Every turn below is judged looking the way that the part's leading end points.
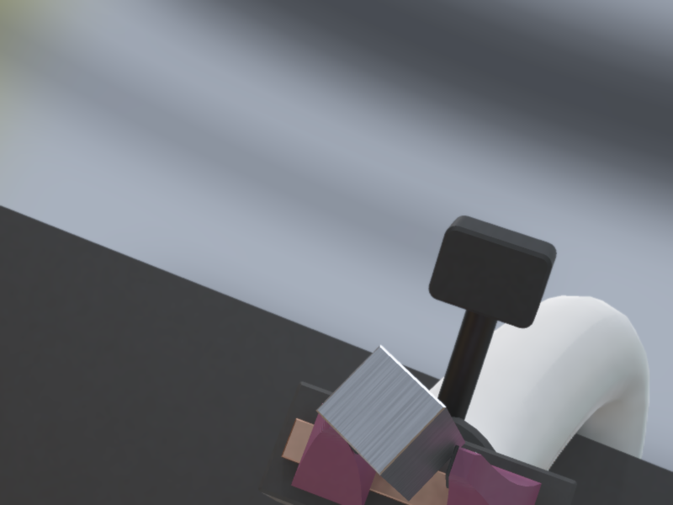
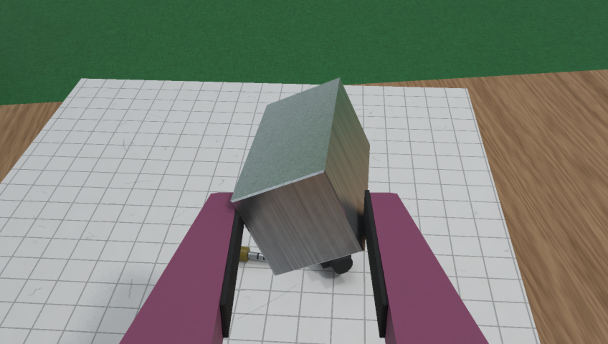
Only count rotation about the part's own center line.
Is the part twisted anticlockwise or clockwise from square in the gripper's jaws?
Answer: anticlockwise

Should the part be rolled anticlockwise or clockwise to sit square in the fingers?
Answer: clockwise
